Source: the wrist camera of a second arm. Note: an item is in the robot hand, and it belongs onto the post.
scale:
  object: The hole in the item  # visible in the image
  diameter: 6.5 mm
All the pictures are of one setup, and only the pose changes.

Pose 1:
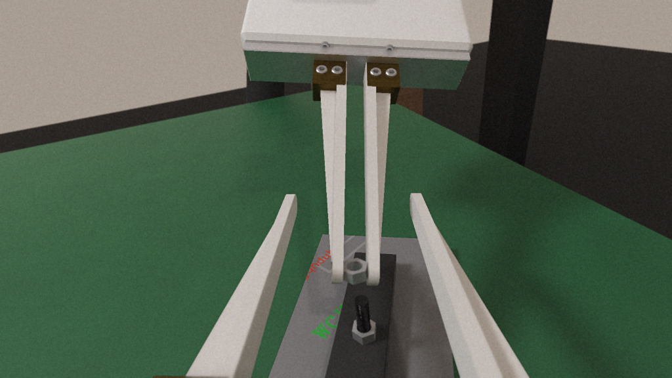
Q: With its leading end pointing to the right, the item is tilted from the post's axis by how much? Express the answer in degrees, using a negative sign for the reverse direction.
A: 0
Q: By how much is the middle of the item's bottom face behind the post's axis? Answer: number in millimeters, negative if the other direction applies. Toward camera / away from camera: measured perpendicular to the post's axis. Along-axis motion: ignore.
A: +1.5
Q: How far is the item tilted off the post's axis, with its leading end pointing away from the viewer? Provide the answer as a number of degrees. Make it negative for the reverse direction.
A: -6
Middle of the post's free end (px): (361, 300)
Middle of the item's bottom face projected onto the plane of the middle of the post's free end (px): (358, 297)
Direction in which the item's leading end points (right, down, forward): [0.11, 0.91, 0.40]

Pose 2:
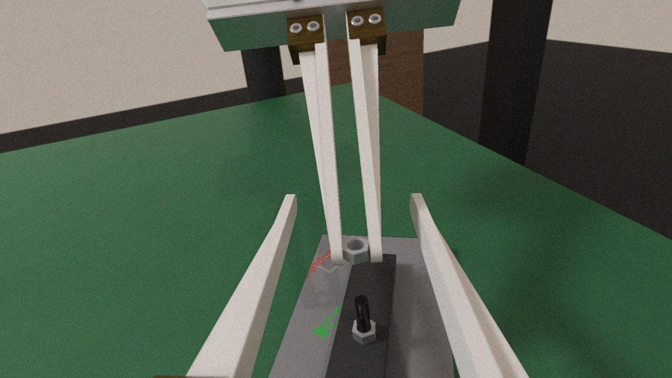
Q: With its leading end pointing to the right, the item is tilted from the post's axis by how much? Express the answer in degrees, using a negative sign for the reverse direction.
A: 0
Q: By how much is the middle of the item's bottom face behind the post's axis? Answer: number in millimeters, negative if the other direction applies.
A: 0.0
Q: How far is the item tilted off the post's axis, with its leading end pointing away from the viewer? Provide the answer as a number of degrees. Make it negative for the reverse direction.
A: 0
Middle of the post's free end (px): (361, 300)
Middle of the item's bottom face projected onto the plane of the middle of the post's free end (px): (361, 300)
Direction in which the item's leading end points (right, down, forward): [0.11, 0.86, 0.50]

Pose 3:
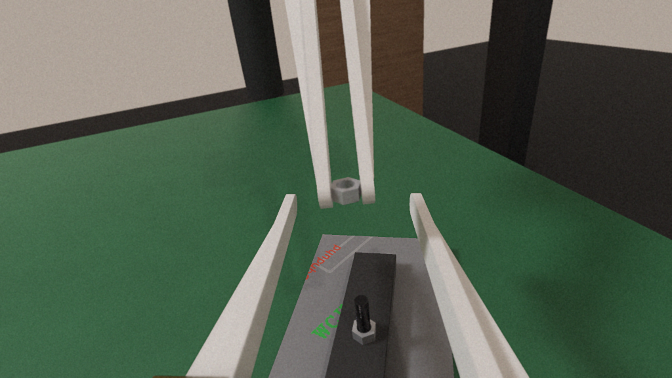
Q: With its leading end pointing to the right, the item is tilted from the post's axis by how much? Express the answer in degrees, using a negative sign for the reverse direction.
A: -1
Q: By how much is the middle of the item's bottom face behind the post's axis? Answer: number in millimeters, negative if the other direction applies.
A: -0.1
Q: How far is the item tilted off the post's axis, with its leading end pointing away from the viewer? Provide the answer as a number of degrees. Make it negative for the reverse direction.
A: -3
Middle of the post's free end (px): (361, 300)
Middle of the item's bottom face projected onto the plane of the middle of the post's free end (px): (357, 300)
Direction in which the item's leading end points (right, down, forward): [0.09, 0.89, 0.46]

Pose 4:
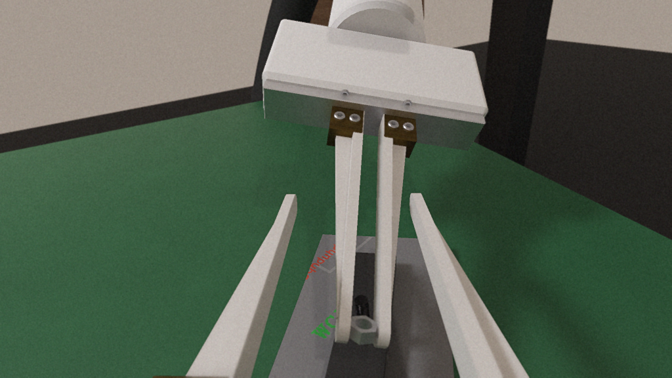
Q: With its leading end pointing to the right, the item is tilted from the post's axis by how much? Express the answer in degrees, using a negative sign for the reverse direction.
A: -15
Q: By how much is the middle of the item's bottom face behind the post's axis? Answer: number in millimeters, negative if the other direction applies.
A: -18.8
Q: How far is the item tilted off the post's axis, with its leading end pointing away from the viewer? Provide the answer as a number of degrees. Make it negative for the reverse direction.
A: -16
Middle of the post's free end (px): (361, 300)
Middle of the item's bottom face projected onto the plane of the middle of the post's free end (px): (361, 339)
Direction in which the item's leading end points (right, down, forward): [-0.16, 0.96, 0.24]
